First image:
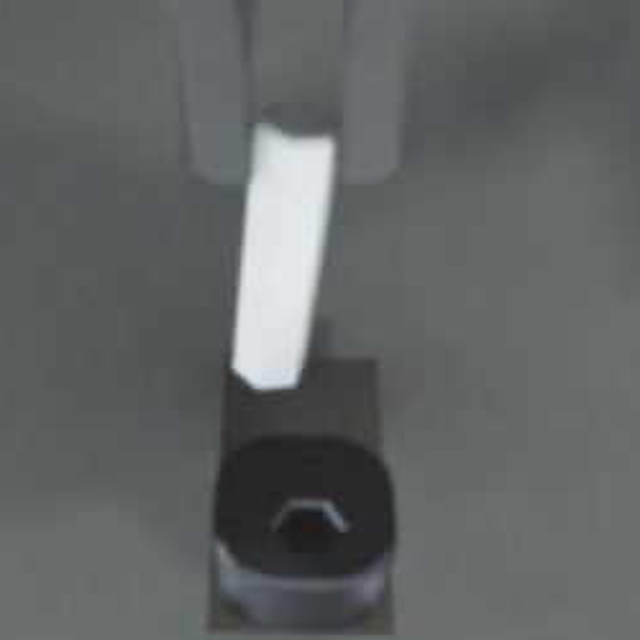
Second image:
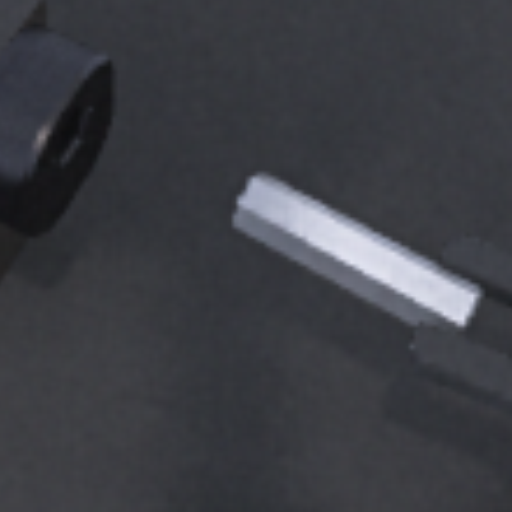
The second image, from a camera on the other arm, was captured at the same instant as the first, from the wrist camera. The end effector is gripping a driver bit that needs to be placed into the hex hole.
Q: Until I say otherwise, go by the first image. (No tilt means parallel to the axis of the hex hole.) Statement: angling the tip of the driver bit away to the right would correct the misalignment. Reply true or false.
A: true

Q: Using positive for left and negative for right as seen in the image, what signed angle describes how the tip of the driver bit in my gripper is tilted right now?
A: 4°

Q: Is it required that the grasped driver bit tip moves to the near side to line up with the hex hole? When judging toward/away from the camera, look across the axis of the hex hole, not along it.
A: Yes

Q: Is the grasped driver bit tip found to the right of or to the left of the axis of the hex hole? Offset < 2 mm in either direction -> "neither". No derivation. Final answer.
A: Left

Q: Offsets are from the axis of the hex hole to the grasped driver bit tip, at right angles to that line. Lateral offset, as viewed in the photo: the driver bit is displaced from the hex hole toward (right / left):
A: Left

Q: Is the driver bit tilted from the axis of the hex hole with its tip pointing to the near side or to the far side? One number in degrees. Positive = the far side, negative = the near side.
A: 0

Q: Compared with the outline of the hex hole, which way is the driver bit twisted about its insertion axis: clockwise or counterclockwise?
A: It's twisted counterclockwise.
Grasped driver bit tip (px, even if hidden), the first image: (269,367)
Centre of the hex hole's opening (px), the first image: (308,527)
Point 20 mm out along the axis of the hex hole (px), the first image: (316,440)
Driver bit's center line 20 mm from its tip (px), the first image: (284,247)
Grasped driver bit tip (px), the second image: (244,197)
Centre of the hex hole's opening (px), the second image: (71,135)
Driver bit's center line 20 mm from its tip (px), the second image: (363,261)
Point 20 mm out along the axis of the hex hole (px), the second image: (187,190)
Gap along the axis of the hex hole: 26.8 mm
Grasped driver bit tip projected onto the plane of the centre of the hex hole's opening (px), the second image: (93,127)
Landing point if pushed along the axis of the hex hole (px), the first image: (265,490)

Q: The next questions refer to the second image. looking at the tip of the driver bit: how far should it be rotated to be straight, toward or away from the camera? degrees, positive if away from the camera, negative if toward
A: -2°

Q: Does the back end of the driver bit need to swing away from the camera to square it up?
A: Yes

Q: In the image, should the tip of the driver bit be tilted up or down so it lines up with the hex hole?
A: down

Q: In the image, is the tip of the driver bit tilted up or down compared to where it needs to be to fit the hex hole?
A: up
